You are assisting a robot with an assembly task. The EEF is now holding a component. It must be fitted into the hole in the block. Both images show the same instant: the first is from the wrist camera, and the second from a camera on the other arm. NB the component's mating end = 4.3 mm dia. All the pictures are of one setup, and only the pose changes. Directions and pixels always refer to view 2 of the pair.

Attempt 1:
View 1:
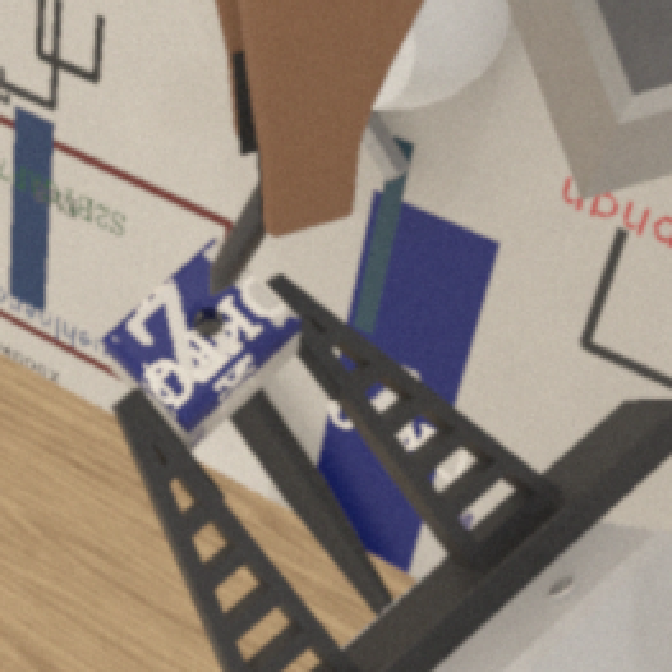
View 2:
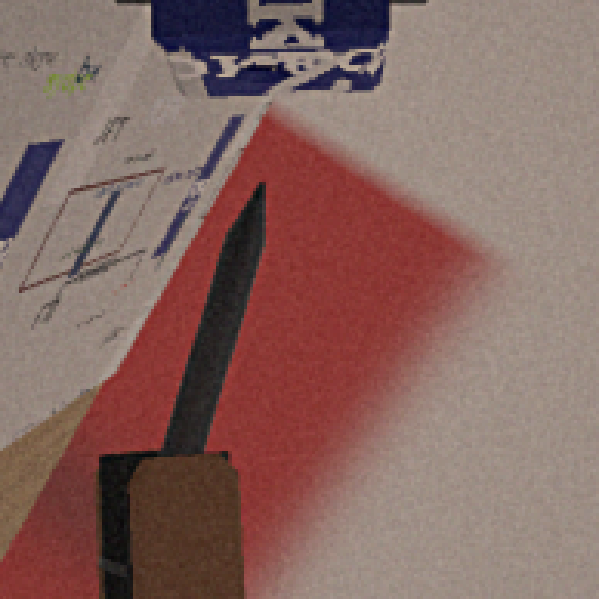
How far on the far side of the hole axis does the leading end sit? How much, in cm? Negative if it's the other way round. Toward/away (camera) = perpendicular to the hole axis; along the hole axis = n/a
-0.12

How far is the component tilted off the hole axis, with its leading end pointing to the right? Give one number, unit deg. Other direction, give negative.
17

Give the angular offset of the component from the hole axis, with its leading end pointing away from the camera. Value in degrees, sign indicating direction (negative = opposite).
7

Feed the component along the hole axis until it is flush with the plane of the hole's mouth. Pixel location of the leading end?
(259, 70)

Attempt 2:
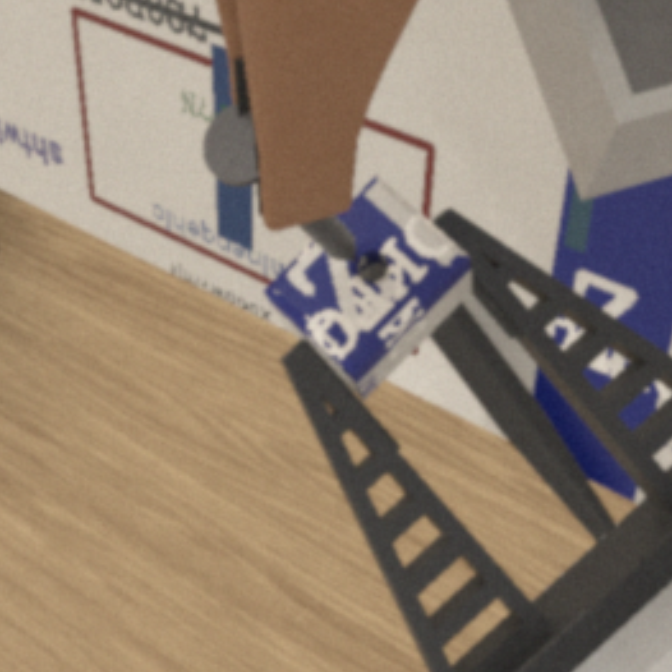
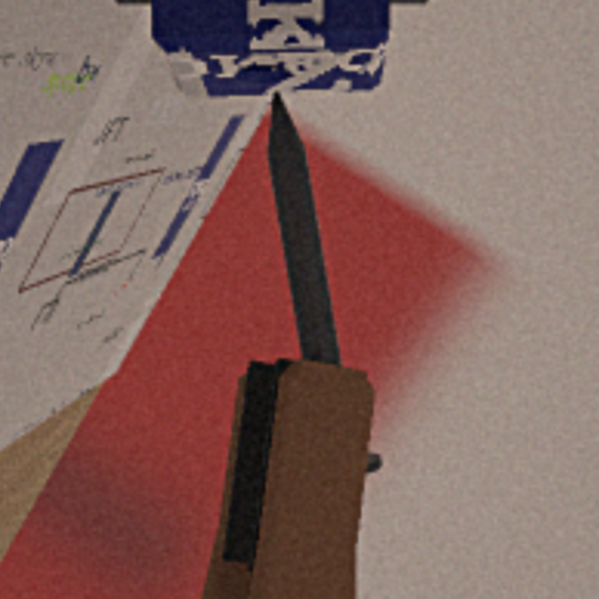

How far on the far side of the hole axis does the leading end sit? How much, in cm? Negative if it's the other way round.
0.17

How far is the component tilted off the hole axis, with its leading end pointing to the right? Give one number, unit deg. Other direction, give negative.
-9

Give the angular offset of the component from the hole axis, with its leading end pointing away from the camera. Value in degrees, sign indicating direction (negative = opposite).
-7

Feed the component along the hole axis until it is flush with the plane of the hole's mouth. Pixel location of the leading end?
(275, 78)

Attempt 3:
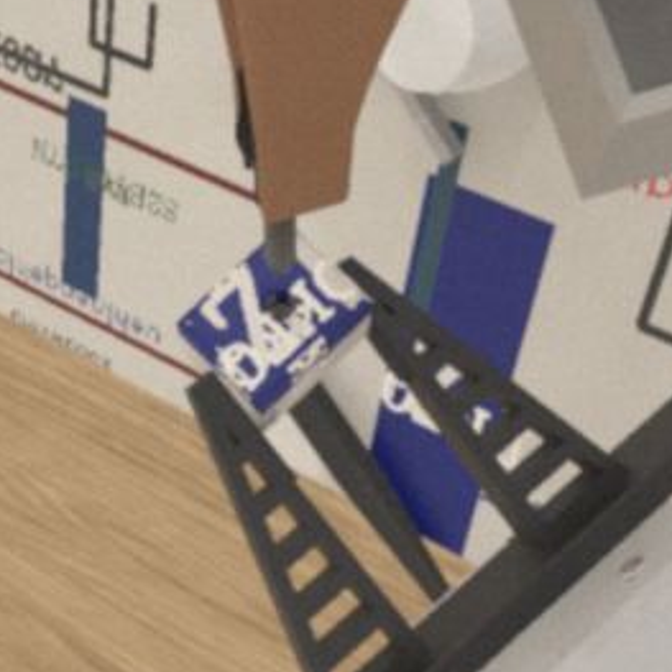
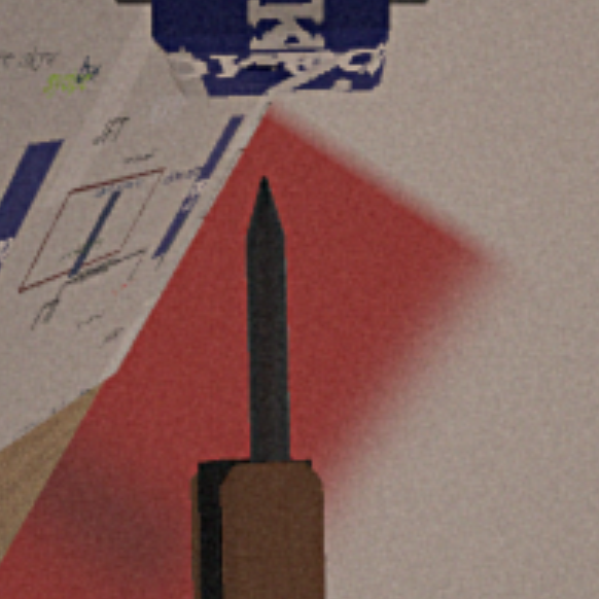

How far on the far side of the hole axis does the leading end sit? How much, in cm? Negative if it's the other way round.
0.00

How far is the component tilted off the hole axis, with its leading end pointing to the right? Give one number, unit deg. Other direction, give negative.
0

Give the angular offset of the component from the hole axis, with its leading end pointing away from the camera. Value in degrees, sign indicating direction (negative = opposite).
0

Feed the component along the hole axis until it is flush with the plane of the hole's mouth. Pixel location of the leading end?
(261, 73)

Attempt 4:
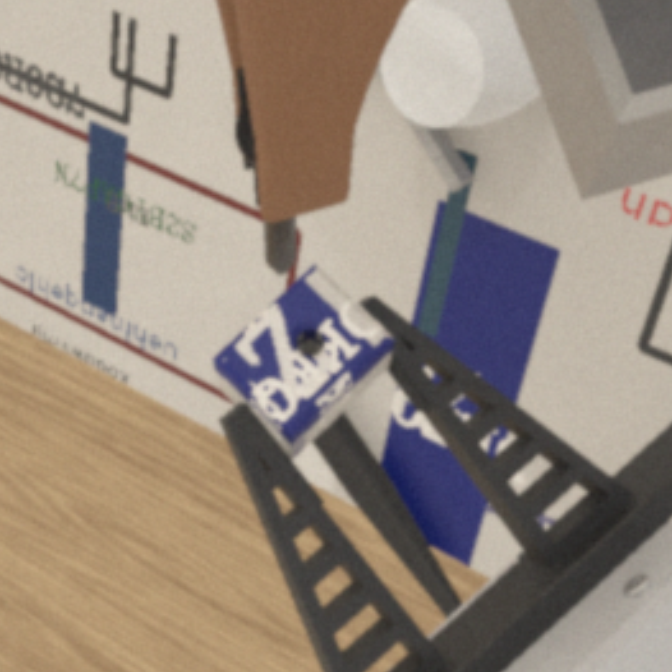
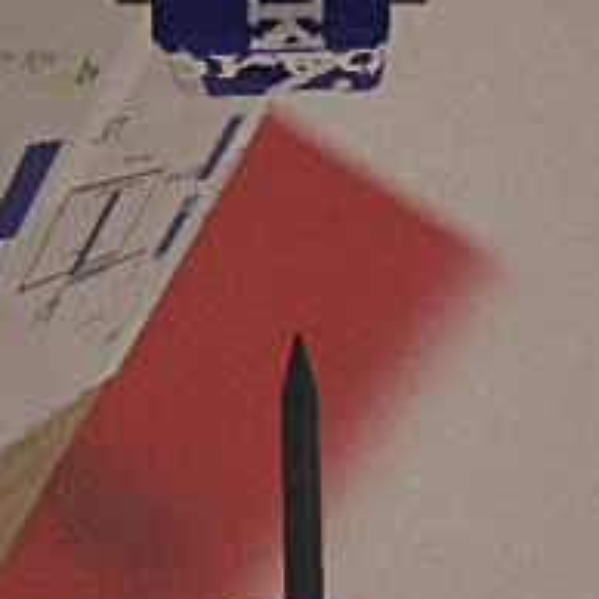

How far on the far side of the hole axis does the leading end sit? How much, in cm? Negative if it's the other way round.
0.31

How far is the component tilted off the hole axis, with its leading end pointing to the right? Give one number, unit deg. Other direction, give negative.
0

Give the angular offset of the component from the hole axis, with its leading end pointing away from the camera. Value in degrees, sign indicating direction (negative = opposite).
0

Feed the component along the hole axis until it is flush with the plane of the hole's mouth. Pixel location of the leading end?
(292, 81)

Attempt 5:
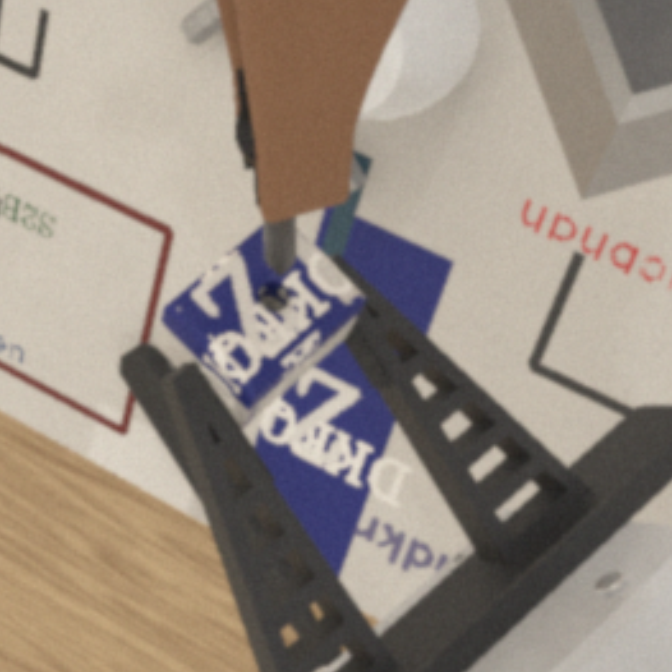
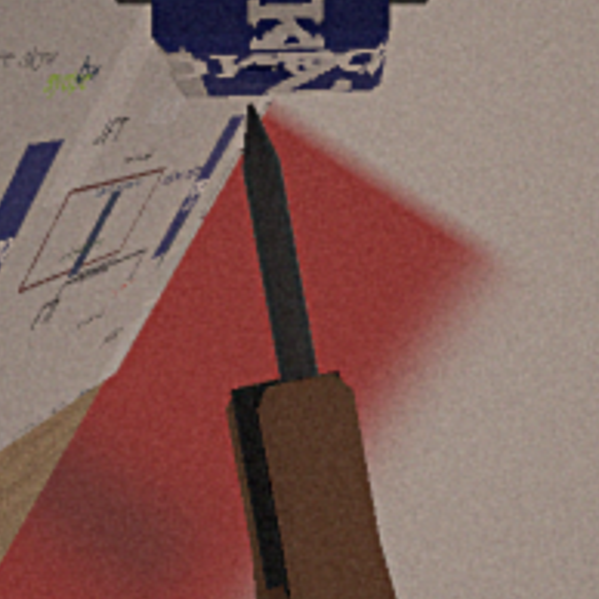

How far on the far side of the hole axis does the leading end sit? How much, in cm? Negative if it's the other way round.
0.11

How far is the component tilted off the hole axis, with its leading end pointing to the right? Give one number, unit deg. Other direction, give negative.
-9

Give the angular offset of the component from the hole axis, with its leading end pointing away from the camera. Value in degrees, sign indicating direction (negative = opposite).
-5

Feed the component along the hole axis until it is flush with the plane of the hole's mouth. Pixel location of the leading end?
(249, 77)

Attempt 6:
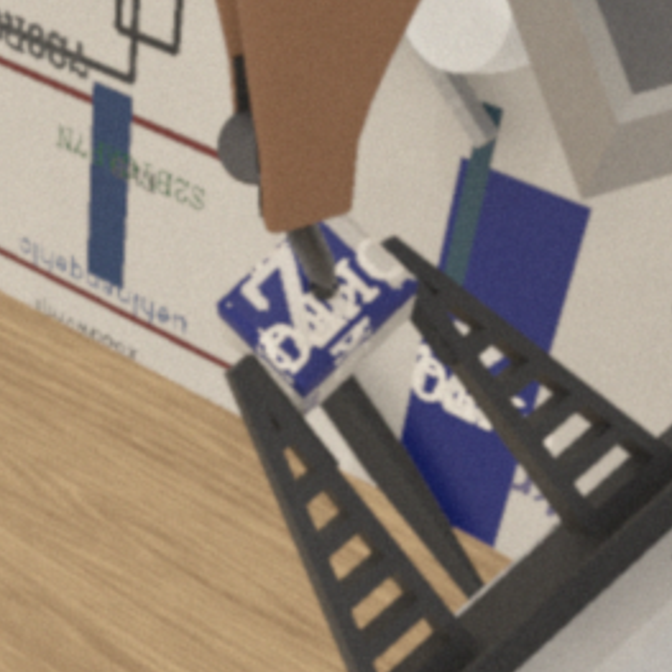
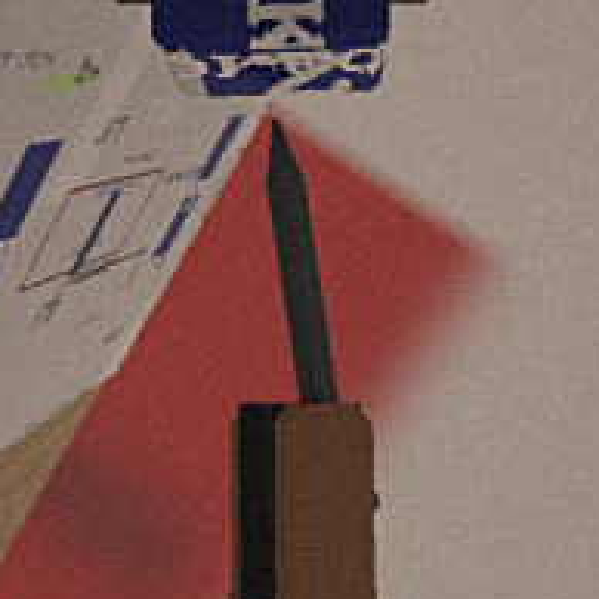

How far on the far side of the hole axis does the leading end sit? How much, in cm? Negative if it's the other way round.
-0.26

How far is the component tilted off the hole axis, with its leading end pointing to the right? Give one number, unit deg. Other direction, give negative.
-8

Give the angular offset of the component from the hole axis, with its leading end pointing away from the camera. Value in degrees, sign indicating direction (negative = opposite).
-9

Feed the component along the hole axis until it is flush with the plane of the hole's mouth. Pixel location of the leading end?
(274, 66)
